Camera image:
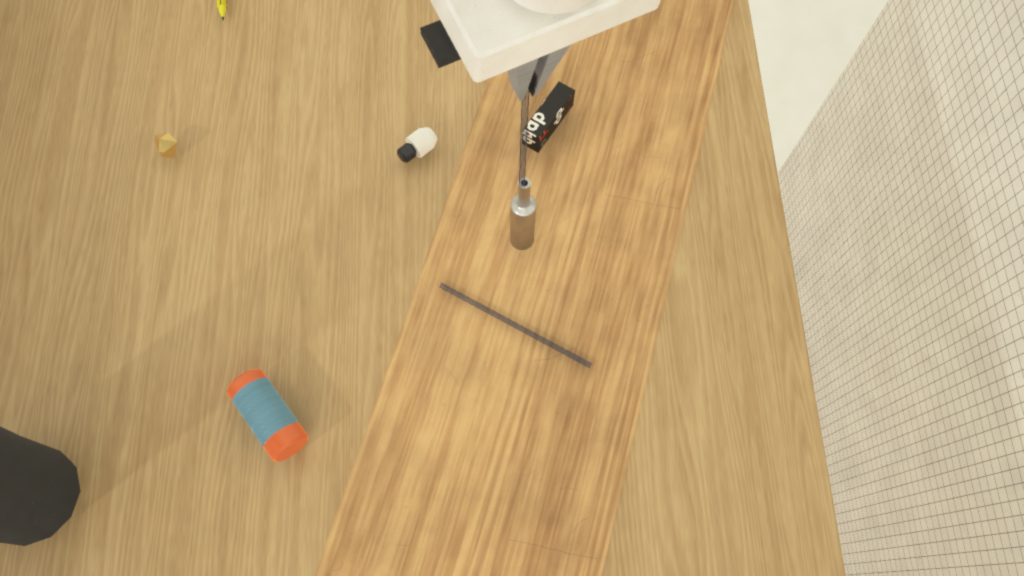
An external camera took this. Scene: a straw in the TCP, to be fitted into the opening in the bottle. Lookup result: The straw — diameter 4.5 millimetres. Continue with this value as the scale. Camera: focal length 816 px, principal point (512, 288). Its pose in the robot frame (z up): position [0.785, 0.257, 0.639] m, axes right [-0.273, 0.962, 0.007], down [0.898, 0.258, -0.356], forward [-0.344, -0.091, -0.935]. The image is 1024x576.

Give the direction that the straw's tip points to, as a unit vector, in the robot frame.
[-0.06, -0.01, -1.00]
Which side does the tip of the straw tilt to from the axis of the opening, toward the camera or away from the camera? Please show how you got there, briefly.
Tip at (521, 184)
50 mm back along its center line: (523, 153)
If it were straight, that would be at (523, 149)
The difference has a component of 3.9 px toward the camera
At about 1.29 px/mm, that's 3.9 / 1.29 = 3.0 mm
Its top leans asin(3.0 / 50) = 3° that way, so its tip points away from the camera
So: away
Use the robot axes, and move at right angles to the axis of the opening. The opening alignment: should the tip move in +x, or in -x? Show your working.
Move right ≈ 1.9 mm, along [-0.23, 0.97, 0.00]
Move away from the camera ≈ 3.3 mm, along [-0.97, -0.23, 0.00]
x: 1.9 × -0.23 + 3.3 × -0.97 = -3.6 mm
So: -x
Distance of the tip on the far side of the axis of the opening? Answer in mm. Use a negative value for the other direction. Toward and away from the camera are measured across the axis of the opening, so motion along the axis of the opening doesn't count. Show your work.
Tip at (521, 184), opening at (524, 183)
Gap along the axis ≈ 4.3 mm
Pushed straight in, it lands at (521, 186)
Its miss has a component of 4.0 px toward the camera
Scale that way ≈ 1.2 px/mm
Offset = 4.0 / 1.2 = 3.3 mm
So: -3.3
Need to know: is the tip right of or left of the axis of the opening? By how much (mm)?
left, 1.9 mm
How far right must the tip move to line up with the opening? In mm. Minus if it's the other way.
+1.9
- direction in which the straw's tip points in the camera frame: [-0.01, 0.30, 0.95]
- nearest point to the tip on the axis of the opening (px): (524, 180)
